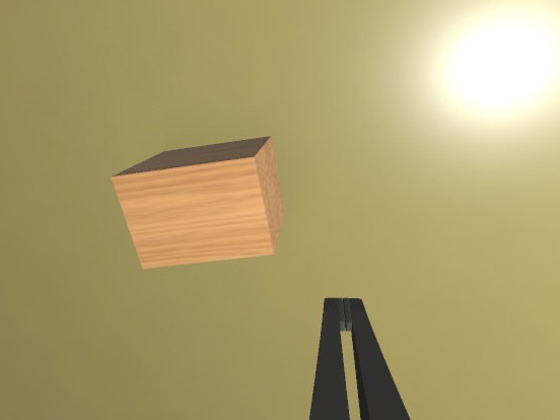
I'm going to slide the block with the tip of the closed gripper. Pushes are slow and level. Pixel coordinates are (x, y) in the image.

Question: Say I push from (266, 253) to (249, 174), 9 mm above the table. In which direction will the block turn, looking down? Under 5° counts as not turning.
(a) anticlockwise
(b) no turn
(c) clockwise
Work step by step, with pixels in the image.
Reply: In the image, it goes mostly up.
The center of mass is at (212, 196). Projected to the push's height, it's at (222, 185).
The push's line passes right of the center of mass.
Pushing up, right of the center of mass, turns it counterclockwise.
Answer: a
